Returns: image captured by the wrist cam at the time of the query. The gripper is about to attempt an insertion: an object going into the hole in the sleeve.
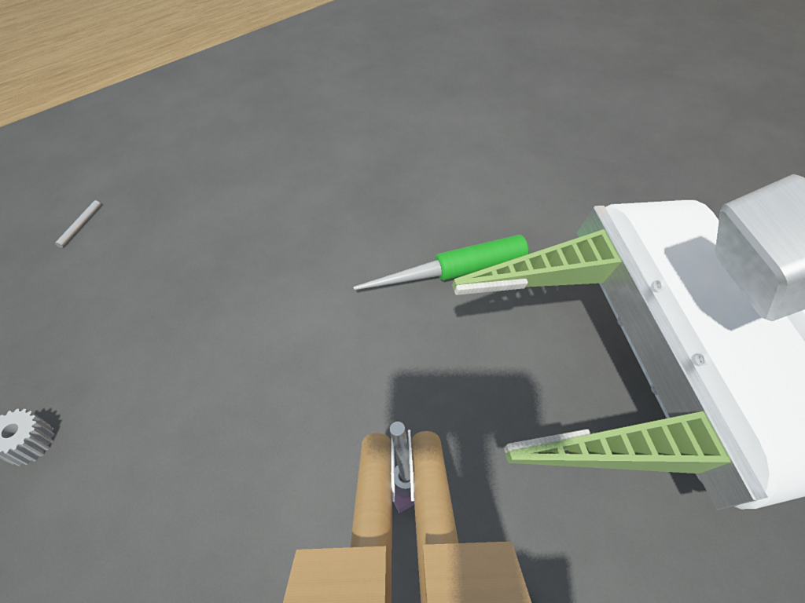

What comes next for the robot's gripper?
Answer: Tilt the object's back end 3.8 degrees right and 2.4 degrees toward the camera, pivoting on its lower end. Shift the object 3.9 mm away from the camera. Then push it straight in.

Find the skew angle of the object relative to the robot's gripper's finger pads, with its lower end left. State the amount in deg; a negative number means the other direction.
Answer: -3.8
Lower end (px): (406, 474)
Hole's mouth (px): (405, 475)
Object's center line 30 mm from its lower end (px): (399, 441)
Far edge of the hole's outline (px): (405, 468)
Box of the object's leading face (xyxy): [400, 468, 412, 480]
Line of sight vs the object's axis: 20.4 degrees
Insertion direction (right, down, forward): [0.01, 0.61, 0.79]
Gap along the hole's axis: 13.5 mm
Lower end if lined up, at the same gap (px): (405, 464)
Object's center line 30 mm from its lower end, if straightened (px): (405, 445)
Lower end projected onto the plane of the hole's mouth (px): (406, 485)
